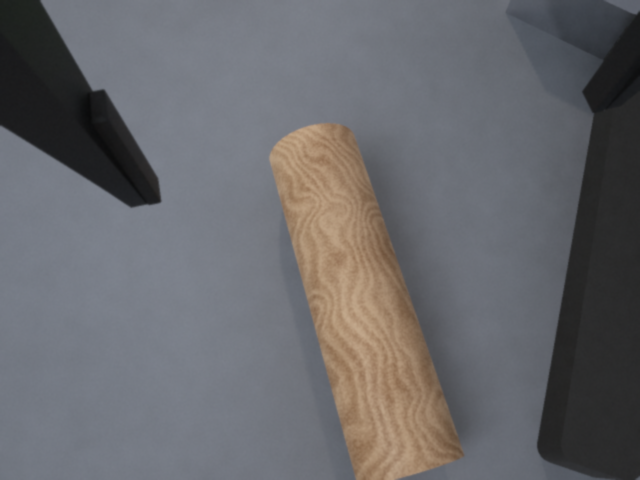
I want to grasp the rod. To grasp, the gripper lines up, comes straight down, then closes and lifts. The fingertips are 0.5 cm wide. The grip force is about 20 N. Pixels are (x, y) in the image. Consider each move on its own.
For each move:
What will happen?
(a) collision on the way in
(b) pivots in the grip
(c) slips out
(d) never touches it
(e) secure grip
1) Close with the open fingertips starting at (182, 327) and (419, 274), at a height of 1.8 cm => e
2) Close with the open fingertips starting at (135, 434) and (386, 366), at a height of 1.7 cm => a
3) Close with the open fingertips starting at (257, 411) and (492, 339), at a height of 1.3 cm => e
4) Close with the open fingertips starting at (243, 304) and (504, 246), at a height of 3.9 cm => d
